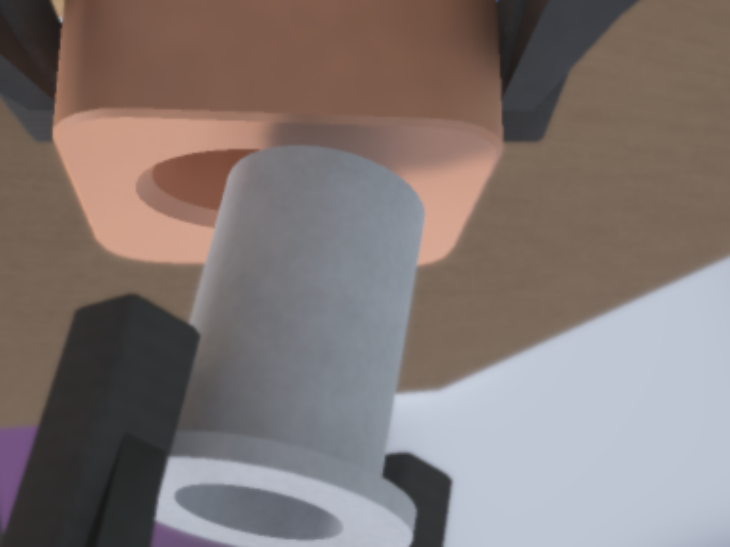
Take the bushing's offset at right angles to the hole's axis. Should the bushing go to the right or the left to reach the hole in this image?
The left
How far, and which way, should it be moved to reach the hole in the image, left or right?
6.8 mm left
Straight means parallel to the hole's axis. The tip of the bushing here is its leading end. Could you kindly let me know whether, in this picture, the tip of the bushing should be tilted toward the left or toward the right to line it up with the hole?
The tip should be tilted toward the left.
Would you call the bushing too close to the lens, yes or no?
Yes
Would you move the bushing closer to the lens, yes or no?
No
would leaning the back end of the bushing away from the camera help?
yes
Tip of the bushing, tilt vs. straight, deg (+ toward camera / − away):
-10°
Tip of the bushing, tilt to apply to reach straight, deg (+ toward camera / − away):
10°
